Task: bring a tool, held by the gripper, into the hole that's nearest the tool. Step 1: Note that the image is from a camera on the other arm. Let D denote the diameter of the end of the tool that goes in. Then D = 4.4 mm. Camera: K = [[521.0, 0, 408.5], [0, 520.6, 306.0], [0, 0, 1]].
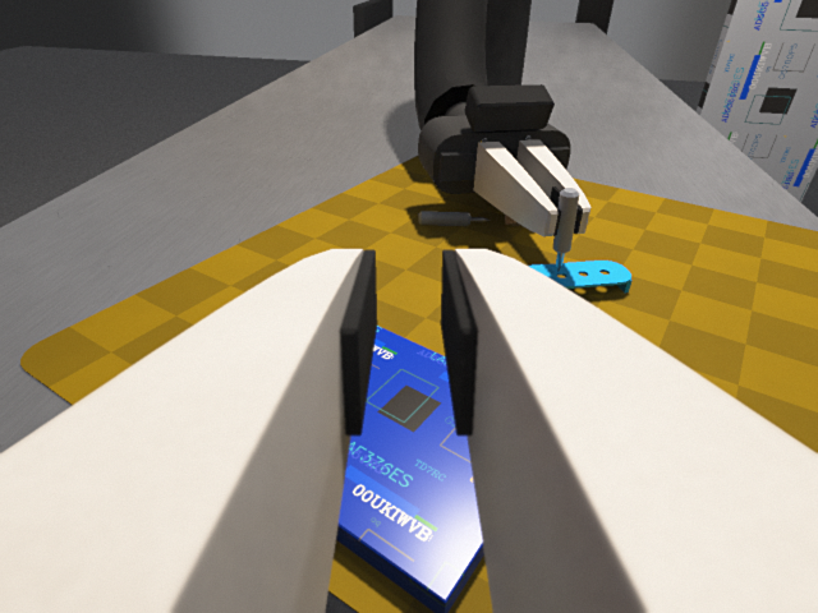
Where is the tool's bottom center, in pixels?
(558, 271)
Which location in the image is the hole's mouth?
(561, 275)
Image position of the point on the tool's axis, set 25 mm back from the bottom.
(563, 237)
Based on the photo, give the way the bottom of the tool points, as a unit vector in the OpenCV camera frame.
[0.05, 0.79, 0.61]
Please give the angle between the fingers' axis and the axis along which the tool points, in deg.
92°
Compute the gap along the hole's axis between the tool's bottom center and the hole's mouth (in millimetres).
1.4 mm
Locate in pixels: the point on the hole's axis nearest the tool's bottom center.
(561, 273)
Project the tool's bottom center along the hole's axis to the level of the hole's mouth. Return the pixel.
(557, 273)
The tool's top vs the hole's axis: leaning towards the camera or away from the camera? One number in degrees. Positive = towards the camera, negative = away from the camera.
4
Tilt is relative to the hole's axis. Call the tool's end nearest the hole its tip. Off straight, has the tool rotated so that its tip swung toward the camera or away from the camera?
Away from the camera
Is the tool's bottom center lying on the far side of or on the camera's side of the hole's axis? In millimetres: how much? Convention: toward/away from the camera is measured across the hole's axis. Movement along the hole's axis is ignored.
Far side, 1.5 mm
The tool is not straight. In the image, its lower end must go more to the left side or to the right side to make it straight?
left
